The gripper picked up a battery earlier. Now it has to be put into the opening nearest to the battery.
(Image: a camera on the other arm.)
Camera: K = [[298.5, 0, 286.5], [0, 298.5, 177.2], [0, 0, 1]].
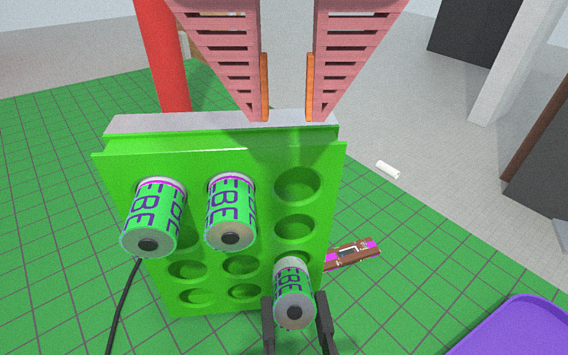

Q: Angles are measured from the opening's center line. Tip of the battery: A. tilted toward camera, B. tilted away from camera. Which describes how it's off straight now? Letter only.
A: B
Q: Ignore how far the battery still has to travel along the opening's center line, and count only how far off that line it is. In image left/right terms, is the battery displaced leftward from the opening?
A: Yes
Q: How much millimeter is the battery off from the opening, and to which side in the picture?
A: 3 mm to the left
